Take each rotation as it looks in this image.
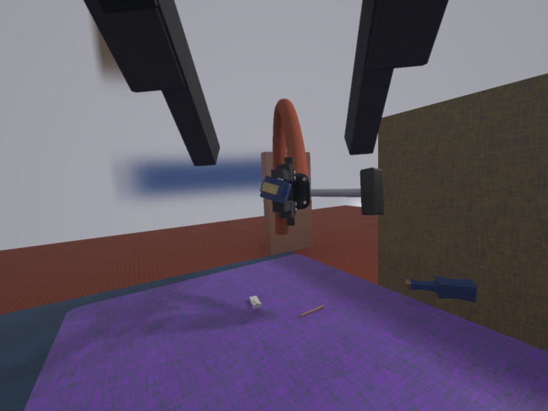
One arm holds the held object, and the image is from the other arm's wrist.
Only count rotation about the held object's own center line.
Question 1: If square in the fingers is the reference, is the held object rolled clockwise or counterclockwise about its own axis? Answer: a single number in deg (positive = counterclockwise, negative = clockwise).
-19
